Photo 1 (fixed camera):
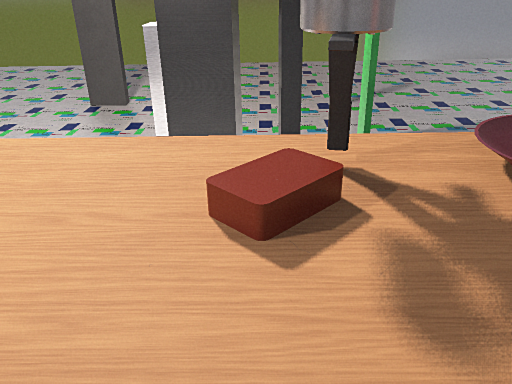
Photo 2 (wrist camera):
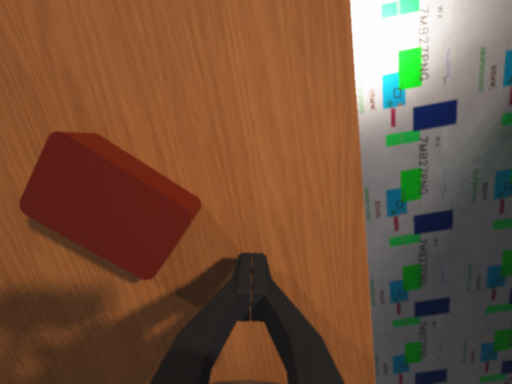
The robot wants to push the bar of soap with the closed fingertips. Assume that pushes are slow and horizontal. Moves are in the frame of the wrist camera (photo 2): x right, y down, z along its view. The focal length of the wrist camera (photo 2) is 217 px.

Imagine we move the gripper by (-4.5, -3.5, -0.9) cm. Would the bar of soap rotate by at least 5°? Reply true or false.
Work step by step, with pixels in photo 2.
The push goes from (252, 264) to (177, 211).
In photo 2, it goes mostly left.
The center of mass is at (119, 205).
The push's line passes above the center of mass.
Pushing left, above the center of mass, turns it counterclockwise.
Answer: true
